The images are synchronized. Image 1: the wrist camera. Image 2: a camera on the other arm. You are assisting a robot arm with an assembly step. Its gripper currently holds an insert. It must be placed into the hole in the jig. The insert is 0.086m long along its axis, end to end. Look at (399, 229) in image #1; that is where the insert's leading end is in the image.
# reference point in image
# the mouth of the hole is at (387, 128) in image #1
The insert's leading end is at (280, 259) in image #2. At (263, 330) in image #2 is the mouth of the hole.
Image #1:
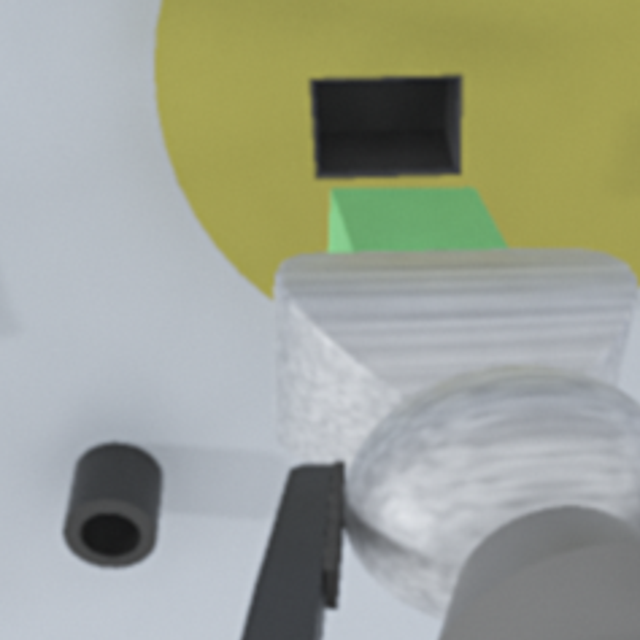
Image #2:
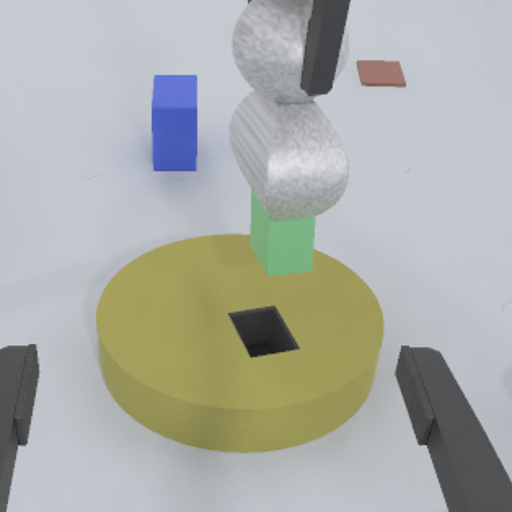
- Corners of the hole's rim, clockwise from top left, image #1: (314, 83), (458, 79), (456, 171), (319, 175)
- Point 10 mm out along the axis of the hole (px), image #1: (392, 155)
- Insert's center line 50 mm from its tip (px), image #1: (486, 434)
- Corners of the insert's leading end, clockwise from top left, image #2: (251, 247), (291, 243), (310, 271), (267, 276)
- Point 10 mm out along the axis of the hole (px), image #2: (265, 305)
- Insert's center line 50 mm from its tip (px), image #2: (287, 90)
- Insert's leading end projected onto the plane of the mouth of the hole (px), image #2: (273, 329)
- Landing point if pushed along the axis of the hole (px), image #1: (386, 149)
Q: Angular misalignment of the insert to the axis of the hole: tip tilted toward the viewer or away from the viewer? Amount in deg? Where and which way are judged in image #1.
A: Toward, 1 degree
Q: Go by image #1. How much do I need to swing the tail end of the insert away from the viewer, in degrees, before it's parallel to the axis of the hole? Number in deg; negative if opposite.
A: -1
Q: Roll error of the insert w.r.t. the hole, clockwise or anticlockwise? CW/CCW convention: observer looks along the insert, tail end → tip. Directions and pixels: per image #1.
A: Clockwise
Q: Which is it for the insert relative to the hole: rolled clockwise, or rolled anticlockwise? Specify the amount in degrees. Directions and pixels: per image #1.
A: Clockwise, 5 degrees
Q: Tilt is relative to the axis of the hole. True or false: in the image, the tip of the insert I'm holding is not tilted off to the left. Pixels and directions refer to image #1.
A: False
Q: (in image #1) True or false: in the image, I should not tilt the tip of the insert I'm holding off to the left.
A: True
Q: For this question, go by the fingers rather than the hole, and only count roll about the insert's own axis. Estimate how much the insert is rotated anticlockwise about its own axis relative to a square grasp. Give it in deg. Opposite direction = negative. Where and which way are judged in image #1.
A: -5
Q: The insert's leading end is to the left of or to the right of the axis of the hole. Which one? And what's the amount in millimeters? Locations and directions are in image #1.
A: Left, 0.7 mm
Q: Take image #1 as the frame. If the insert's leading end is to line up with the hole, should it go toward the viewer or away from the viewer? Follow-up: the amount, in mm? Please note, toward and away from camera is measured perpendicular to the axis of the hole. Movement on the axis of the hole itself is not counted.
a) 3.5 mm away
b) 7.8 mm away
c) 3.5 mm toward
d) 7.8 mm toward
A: c
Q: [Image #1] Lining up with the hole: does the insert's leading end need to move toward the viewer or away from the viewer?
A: Toward
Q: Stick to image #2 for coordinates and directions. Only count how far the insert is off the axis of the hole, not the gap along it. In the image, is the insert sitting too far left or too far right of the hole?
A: Right
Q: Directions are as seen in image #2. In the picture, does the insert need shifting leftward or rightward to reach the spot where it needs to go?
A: It needs shifting leftward.
